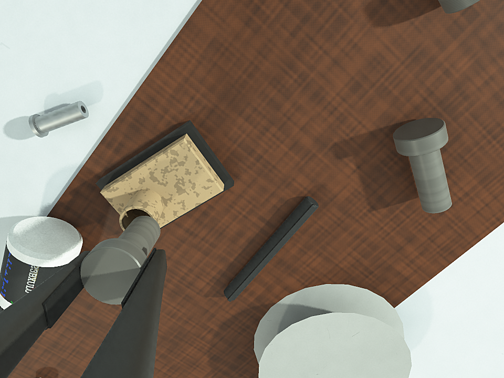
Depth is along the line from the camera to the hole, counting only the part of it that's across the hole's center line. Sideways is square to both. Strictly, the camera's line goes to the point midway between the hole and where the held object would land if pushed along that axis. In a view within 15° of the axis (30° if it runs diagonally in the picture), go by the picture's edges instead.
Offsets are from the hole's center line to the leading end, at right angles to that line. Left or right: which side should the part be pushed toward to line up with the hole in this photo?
left
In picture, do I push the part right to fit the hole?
No
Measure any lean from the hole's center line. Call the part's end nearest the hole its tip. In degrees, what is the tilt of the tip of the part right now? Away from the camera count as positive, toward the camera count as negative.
+7°
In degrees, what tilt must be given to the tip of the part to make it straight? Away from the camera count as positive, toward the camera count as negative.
-7°
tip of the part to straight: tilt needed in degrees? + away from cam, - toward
-7°
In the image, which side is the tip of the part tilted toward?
Right
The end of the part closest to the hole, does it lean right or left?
It leans right.
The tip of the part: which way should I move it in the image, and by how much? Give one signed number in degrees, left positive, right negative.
5°
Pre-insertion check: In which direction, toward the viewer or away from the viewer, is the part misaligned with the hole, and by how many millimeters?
Away from the viewer, 1.2 mm
